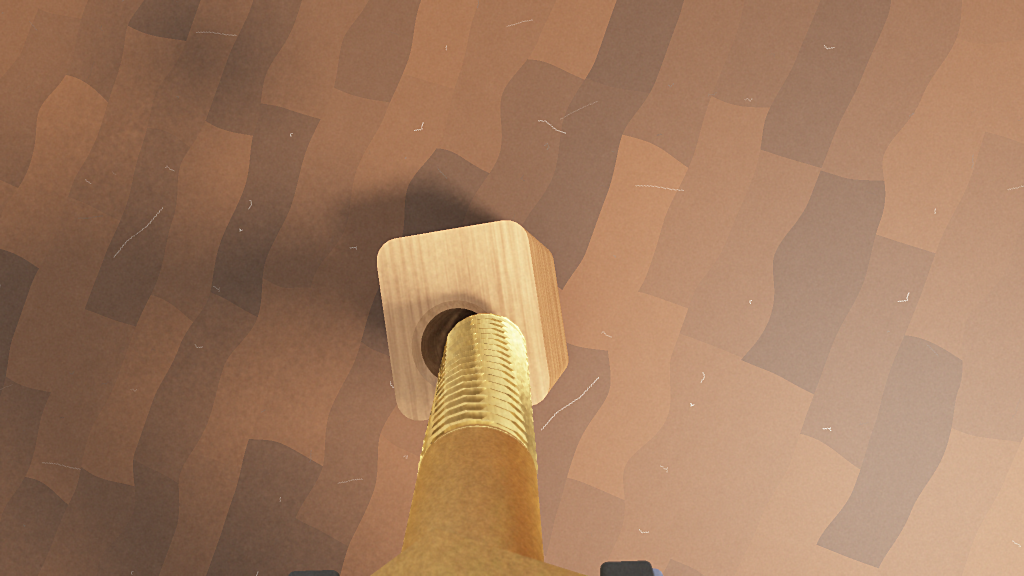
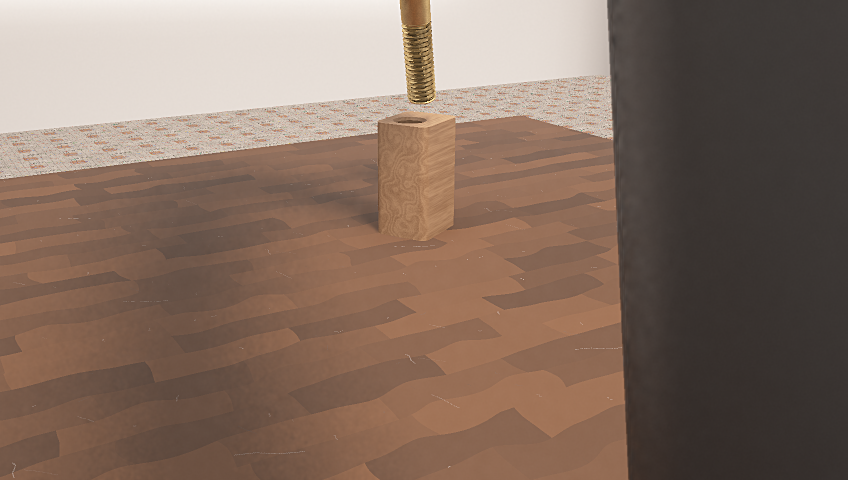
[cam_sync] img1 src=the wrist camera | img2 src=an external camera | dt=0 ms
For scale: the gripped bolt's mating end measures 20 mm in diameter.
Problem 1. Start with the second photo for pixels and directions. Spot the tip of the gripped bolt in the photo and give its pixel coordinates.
(421, 98)

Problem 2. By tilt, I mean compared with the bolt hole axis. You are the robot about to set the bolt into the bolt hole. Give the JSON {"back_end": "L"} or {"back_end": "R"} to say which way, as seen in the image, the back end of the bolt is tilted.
{"back_end": "L"}

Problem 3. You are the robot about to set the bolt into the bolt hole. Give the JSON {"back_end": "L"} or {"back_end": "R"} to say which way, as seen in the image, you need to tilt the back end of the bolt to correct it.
{"back_end": "R"}

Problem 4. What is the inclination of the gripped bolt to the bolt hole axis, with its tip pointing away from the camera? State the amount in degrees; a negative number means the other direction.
19

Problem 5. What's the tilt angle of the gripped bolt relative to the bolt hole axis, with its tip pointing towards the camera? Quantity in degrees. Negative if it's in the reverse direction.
-19

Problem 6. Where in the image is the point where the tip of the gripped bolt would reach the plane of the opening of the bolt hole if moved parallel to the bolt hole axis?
(421, 122)

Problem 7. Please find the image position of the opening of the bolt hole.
(409, 120)

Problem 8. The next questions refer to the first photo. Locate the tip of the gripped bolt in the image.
(485, 350)

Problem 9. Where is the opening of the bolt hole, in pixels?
(456, 346)

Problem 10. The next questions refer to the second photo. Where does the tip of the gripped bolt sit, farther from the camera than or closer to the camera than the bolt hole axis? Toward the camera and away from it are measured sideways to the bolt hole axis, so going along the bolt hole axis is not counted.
closer

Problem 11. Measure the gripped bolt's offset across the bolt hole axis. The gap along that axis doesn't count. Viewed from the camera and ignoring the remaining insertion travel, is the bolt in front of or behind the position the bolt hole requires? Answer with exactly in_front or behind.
in_front

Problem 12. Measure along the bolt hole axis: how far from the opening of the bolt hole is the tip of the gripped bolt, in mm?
16.7 mm

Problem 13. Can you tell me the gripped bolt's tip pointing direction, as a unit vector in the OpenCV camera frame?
[0.06, 0.78, 0.62]

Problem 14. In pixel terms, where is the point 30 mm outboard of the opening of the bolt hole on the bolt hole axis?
(409, 77)

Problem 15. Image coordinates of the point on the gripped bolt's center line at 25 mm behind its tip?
(419, 65)

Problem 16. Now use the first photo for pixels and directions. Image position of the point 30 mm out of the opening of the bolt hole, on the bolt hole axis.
(427, 354)

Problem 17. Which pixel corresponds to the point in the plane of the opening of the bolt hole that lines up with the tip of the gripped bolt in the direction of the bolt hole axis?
(496, 346)

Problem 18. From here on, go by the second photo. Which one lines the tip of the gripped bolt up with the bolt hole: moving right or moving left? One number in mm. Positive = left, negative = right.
8.5

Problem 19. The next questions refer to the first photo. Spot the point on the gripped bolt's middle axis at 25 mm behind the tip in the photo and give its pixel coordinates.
(482, 395)

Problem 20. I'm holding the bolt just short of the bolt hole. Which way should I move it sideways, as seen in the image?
Left.

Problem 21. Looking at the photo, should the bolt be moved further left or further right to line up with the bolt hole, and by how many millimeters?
Further left, 10.7 mm

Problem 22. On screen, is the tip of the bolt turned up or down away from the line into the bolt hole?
up

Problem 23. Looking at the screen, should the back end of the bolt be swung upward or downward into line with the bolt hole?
upward
